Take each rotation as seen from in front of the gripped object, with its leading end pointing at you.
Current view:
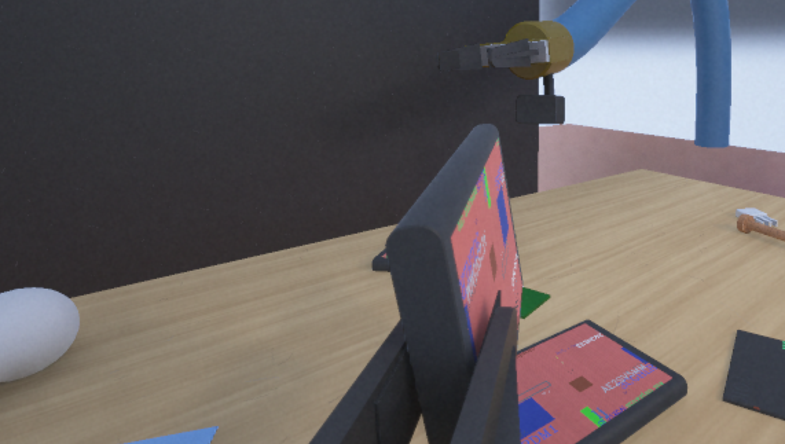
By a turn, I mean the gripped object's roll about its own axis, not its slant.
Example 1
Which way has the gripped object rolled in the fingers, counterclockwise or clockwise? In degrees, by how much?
Clockwise, 9 degrees
